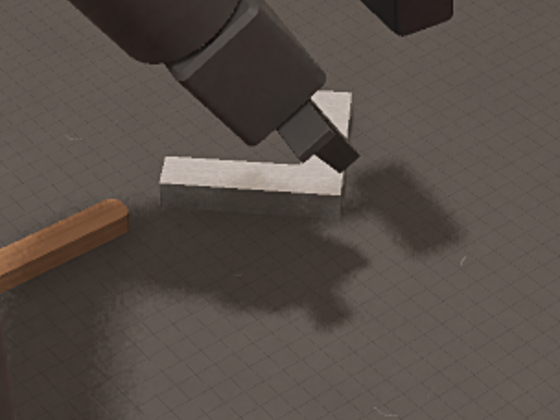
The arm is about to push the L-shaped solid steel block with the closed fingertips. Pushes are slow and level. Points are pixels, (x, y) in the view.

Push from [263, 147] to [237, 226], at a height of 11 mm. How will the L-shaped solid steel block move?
It slides, and turns counterclockwise by about 40° (seen from above).

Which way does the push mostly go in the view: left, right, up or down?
down
